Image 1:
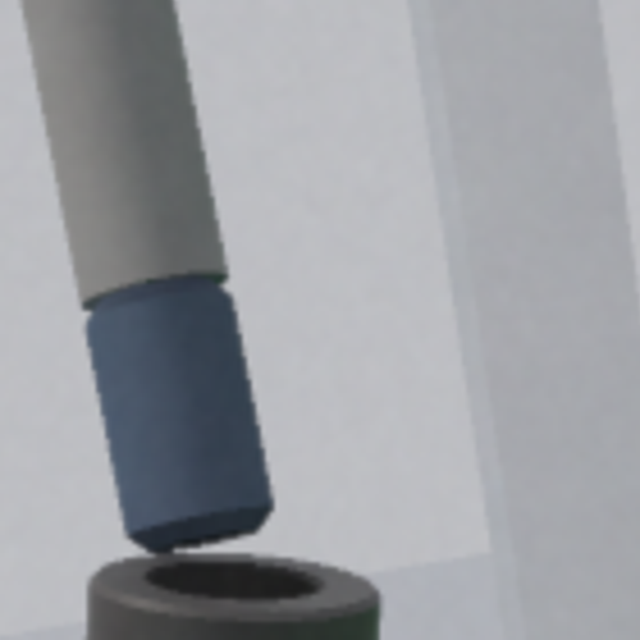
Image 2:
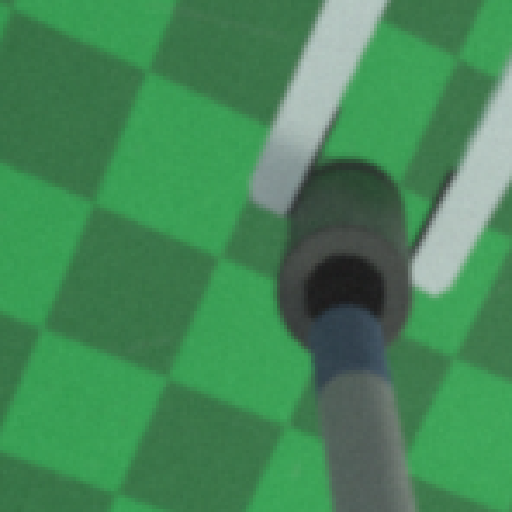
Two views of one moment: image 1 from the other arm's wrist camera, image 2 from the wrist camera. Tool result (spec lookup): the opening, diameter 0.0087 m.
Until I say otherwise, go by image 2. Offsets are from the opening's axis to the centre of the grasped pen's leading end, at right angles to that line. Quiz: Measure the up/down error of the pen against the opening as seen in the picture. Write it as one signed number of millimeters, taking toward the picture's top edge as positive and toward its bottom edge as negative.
-3.9 mm

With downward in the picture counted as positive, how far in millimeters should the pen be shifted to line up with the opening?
-3.9 mm

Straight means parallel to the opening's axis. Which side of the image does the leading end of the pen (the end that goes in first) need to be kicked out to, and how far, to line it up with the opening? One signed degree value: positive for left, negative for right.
-6°

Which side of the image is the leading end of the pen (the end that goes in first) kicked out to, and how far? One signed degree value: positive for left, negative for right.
6°

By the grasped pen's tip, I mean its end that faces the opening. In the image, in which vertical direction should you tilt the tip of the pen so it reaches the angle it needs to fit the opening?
Down

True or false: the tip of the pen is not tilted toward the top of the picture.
False

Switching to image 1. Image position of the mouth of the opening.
(235, 580)

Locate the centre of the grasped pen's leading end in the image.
(204, 541)

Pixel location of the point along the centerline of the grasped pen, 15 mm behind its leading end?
(148, 260)

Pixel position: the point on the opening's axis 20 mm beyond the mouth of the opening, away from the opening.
(256, 181)

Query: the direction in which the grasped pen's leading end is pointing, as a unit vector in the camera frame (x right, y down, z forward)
[0.19, 0.98, -0.04]

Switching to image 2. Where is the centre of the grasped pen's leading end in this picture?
(344, 333)

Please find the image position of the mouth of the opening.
(344, 295)

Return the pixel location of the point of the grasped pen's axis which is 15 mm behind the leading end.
(357, 413)

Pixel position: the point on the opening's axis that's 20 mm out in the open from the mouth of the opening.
(342, 334)

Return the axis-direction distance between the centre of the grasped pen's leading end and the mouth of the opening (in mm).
1.2

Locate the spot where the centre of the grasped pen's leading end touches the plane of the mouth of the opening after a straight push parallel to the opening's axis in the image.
(344, 330)

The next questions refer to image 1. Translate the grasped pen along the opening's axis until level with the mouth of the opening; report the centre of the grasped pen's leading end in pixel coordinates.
(203, 564)

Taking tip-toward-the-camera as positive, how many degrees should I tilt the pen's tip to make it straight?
-16 degrees

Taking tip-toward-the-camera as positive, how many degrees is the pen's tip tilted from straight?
16 degrees
